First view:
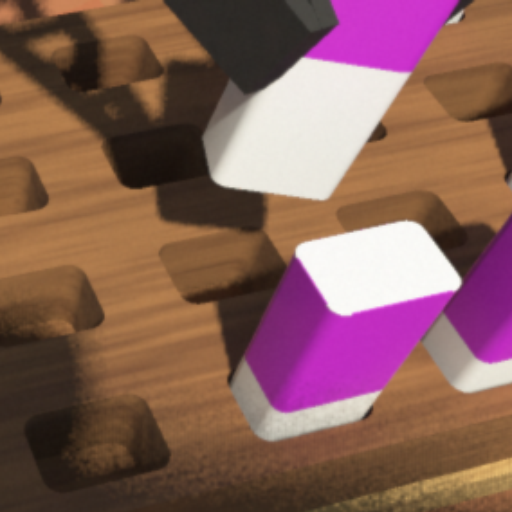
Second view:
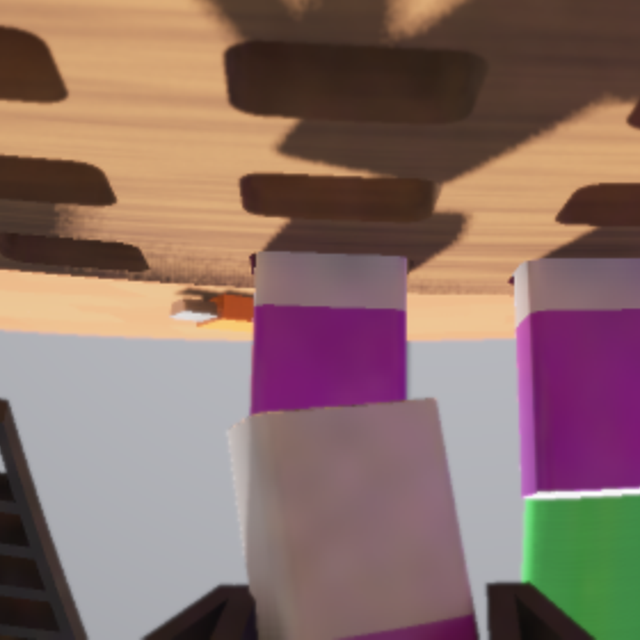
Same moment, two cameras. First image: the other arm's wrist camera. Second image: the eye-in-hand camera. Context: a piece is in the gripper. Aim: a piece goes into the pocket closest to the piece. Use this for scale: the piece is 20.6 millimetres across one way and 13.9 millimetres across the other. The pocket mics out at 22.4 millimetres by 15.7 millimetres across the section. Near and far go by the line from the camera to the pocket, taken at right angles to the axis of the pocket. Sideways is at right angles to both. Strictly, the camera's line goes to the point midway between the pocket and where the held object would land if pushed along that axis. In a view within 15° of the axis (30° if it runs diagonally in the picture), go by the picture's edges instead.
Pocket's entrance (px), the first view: [224, 264]
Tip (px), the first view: [265, 165]
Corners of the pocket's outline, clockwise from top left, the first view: [153, 246], [260, 223], [297, 282], [186, 307]
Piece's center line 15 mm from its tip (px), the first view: [309, 87]
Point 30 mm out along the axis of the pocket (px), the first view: [276, 136]
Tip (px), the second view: [330, 415]
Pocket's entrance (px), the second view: [338, 199]
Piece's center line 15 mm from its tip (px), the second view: [352, 551]
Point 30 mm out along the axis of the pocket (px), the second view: [334, 463]
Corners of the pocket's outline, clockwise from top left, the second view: [237, 170], [445, 179], [428, 223], [243, 215]
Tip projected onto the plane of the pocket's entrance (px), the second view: [335, 201]
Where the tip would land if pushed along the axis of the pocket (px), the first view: [224, 267]
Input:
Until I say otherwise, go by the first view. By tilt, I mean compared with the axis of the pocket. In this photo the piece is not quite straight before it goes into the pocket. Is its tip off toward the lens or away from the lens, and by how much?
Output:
Toward the lens, 6.1°
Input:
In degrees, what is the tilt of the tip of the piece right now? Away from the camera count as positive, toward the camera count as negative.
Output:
-6.1°
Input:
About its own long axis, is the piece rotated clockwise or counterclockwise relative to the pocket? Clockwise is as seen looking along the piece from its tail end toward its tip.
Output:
Clockwise
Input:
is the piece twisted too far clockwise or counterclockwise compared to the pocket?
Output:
clockwise
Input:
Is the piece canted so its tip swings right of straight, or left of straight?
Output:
Left
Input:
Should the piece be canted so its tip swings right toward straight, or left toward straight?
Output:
Right
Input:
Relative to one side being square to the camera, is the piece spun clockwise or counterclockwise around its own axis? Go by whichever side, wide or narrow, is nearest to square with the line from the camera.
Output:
Counterclockwise
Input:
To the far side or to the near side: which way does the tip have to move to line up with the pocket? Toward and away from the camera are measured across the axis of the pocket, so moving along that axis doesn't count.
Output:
Far side
